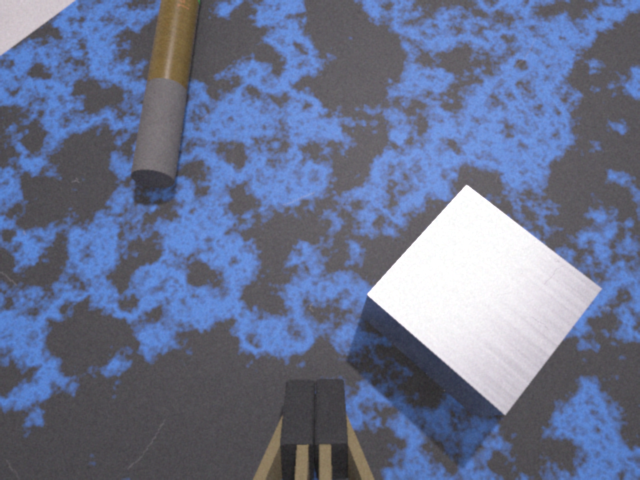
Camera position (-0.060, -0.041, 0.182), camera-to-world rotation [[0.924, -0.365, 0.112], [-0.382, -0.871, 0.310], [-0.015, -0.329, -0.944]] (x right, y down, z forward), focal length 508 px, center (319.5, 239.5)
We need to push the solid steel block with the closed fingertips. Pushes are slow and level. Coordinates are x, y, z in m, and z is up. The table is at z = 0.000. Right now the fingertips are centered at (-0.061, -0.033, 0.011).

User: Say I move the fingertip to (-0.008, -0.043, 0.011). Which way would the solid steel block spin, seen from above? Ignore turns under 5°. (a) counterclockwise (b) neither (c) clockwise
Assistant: a
